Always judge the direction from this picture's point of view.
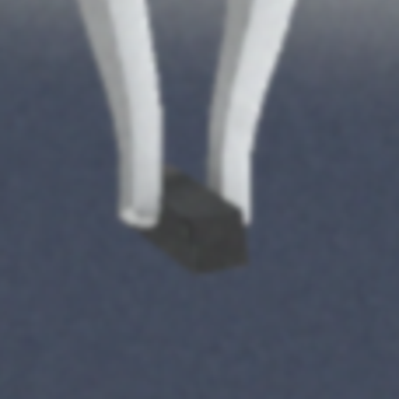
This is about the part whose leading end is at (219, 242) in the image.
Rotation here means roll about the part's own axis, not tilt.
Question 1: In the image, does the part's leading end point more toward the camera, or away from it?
Toward

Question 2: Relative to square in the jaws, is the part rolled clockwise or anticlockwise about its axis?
Anticlockwise
